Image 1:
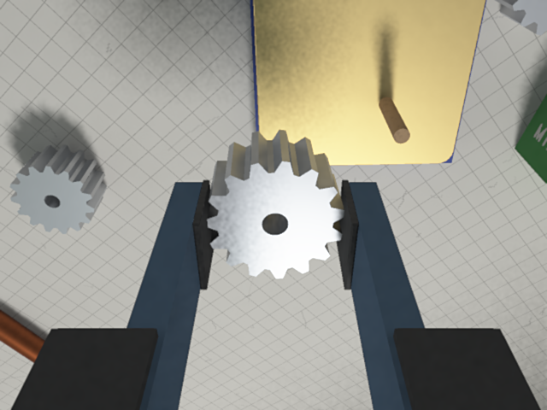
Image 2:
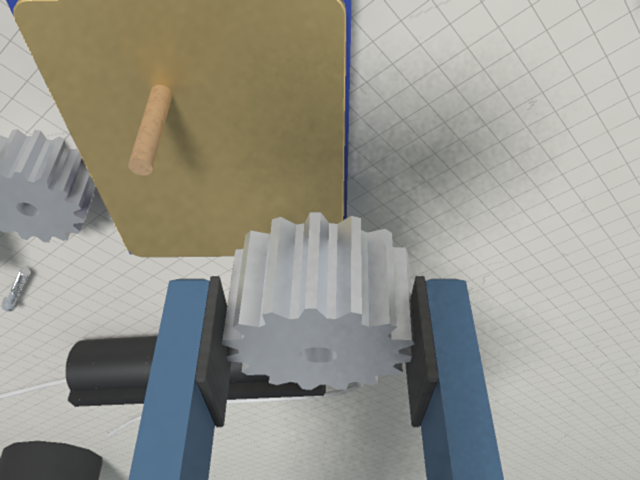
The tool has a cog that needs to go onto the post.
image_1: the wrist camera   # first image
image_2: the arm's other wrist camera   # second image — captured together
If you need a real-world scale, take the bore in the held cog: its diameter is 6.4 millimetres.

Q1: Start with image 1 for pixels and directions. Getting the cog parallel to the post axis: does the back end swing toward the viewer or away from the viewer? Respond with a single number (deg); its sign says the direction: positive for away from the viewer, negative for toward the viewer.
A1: 2
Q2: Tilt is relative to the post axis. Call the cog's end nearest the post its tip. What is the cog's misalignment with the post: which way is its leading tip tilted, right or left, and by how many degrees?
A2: Left, 2 degrees
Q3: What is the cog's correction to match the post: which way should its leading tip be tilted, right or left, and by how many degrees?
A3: Right, 2 degrees
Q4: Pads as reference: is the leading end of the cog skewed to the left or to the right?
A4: left
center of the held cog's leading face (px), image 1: (273, 186)
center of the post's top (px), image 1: (401, 136)
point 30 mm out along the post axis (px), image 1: (426, 186)
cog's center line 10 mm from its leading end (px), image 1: (274, 206)
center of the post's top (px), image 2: (140, 167)
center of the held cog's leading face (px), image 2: (321, 266)
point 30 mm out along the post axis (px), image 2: (108, 277)
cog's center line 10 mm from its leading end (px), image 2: (320, 312)
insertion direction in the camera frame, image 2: [0.00, -0.79, 0.62]
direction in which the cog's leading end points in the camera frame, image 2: [0.03, -0.81, 0.58]
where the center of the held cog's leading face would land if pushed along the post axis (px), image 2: (321, 163)
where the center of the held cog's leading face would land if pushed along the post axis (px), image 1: (273, 139)
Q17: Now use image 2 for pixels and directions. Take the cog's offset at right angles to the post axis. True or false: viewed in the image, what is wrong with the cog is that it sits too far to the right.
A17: True
